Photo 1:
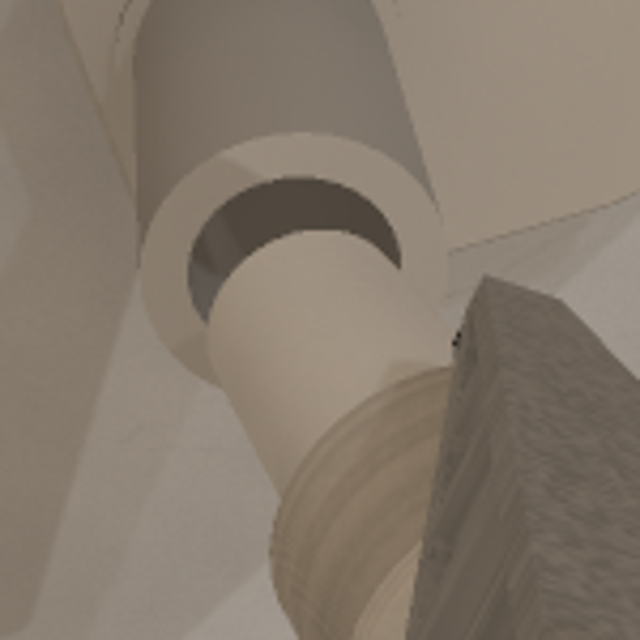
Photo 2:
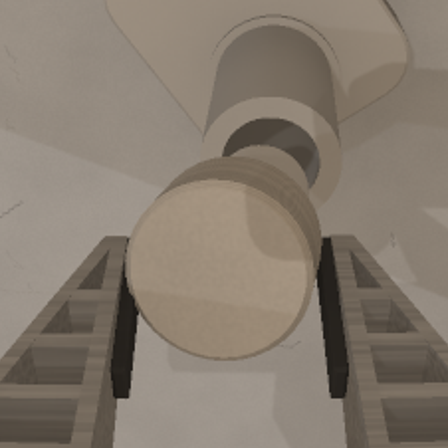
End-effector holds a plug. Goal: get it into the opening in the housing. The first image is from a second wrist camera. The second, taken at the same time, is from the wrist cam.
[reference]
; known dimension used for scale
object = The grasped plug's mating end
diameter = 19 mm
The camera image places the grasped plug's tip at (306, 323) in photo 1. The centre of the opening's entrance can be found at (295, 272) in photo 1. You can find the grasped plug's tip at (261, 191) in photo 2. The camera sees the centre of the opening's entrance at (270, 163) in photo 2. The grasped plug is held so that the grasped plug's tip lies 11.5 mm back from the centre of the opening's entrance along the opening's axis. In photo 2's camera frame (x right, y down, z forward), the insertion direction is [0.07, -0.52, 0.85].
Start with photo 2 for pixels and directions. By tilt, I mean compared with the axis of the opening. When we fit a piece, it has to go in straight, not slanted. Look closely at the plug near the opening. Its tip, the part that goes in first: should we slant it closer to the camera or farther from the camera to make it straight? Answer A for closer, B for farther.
A
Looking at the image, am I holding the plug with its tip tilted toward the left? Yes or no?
No
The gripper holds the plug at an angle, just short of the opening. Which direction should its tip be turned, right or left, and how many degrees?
Left, 6 degrees
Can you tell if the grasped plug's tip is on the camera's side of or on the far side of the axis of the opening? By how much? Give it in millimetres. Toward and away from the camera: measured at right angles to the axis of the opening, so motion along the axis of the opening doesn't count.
0.5 mm to the far side
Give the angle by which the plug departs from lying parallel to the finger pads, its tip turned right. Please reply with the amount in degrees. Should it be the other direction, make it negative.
9
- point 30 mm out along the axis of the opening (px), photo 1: (327, 465)
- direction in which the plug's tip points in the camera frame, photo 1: [-0.35, -0.54, 0.76]
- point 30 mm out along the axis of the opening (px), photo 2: (267, 239)
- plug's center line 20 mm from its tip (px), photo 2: (245, 221)
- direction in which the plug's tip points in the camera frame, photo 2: [0.18, -0.32, 0.93]
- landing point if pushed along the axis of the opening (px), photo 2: (263, 165)
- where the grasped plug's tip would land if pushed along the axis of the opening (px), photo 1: (295, 256)
